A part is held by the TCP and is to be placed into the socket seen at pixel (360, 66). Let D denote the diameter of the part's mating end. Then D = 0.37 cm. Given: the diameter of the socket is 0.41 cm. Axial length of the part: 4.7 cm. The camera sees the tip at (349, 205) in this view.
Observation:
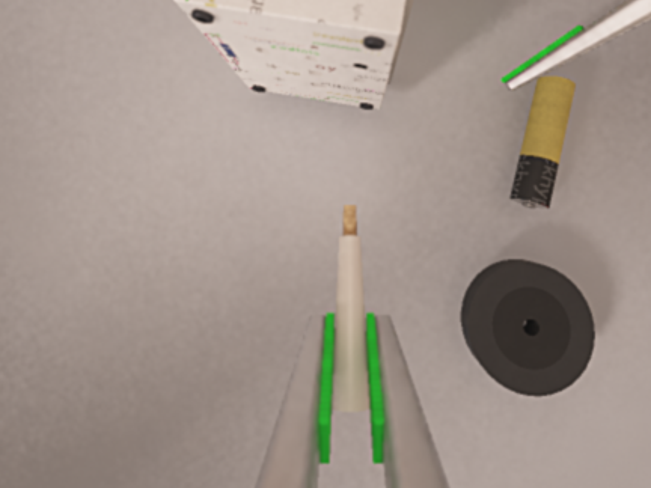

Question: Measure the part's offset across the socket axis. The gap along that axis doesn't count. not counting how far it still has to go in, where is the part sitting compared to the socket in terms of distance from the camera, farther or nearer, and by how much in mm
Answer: farther, 3.7 mm

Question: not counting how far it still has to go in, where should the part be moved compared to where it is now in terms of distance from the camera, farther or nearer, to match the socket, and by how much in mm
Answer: nearer, 3.7 mm

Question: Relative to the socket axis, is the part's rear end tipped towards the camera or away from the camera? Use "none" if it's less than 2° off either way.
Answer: Towards

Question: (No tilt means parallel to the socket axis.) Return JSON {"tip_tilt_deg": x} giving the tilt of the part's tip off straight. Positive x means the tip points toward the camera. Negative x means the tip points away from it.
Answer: {"tip_tilt_deg": -12}

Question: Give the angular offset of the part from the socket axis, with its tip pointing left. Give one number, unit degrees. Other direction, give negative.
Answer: 9

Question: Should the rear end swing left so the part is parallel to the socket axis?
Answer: Yes
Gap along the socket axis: 38.8 mm
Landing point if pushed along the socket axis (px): (372, 72)
